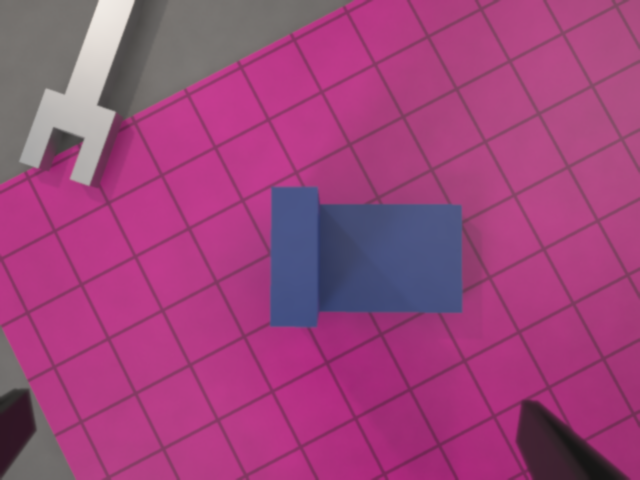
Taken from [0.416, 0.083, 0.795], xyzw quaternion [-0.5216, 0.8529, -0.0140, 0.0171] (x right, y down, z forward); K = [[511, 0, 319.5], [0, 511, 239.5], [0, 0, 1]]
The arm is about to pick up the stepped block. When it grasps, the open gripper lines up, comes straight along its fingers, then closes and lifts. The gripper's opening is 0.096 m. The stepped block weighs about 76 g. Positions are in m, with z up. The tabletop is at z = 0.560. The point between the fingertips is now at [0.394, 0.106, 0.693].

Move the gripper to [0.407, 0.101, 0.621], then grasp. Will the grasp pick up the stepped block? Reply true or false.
true

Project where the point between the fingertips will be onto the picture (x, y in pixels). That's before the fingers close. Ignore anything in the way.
[292, 308]

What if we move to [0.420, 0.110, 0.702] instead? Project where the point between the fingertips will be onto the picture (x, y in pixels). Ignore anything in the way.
[185, 309]

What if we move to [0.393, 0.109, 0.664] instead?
[279, 388]
